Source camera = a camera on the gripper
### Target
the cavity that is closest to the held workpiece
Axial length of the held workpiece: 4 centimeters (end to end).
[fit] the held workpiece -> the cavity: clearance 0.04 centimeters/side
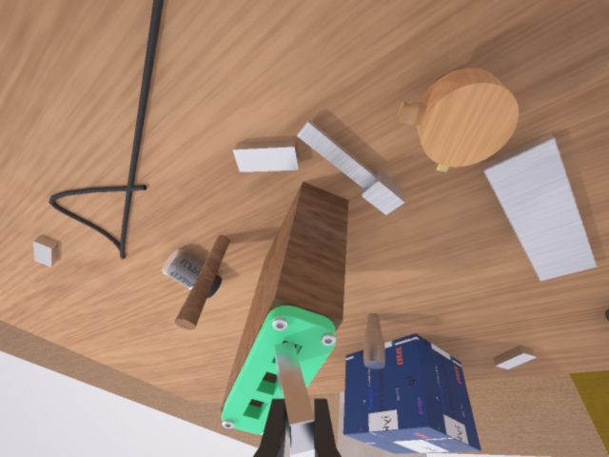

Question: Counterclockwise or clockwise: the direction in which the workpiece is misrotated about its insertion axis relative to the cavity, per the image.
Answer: counterclockwise
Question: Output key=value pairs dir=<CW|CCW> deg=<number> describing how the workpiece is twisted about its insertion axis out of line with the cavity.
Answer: dir=CCW deg=23
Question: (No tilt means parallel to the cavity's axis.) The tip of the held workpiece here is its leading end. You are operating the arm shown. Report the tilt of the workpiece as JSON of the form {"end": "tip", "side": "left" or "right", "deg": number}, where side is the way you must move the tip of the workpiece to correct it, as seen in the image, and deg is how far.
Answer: {"end": "tip", "side": "right", "deg": 13}
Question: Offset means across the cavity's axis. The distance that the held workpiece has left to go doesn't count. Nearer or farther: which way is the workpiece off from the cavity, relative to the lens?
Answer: Nearer
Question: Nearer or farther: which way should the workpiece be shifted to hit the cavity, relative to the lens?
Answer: Farther
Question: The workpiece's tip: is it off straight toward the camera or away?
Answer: Away, by 7°.
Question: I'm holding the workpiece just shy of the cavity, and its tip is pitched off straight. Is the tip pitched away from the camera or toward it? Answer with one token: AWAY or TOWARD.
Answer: AWAY
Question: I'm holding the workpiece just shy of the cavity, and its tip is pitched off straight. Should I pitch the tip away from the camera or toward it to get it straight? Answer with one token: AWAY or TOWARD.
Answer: TOWARD
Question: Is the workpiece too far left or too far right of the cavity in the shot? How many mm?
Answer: Left, 1 mm
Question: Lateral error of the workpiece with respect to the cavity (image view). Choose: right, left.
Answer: Left
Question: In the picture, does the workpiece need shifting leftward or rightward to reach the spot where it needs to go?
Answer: It needs shifting rightward.
